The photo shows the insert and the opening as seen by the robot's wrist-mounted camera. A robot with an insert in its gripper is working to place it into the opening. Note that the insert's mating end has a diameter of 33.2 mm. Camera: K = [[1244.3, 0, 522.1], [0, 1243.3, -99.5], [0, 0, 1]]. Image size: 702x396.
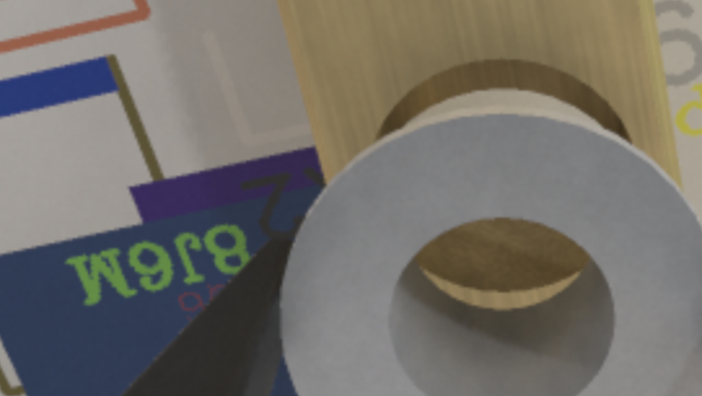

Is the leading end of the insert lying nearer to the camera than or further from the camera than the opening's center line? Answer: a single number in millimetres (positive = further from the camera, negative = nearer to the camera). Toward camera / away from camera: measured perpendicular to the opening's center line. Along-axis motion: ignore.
0
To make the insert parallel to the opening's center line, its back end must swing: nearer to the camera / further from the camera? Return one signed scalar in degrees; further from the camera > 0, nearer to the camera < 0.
7.1
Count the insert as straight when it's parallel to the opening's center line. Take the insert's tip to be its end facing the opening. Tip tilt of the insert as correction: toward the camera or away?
As correction, the tip should be tilted 7.1° toward the camera.
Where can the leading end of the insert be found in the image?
(502, 221)
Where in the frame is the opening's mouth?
(503, 179)
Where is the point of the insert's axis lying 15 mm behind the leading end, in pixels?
(502, 288)
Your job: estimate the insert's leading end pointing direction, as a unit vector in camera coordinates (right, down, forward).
[-0.01, -0.22, 0.98]
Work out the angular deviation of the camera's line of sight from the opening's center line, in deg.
32.3
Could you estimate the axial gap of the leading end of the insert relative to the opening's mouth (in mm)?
9
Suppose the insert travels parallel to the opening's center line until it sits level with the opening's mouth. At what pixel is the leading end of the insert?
(503, 180)
